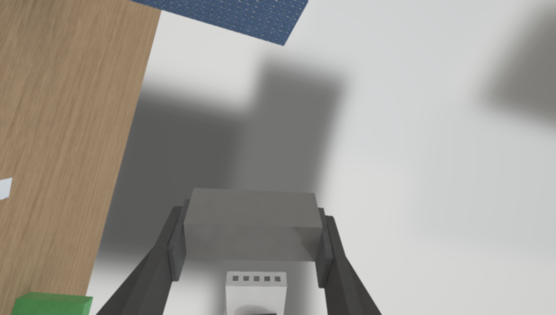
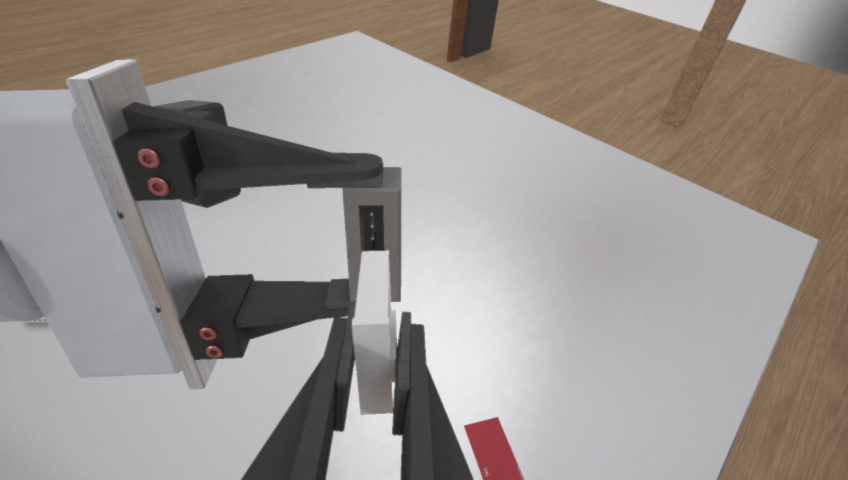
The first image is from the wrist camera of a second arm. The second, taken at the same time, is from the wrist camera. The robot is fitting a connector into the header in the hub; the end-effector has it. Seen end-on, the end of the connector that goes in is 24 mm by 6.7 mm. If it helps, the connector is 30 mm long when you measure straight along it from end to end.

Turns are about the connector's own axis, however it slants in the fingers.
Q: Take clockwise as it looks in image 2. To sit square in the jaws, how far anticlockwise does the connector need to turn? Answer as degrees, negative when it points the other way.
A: -7
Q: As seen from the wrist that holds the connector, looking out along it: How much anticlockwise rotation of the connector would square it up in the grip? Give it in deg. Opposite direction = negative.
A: -7
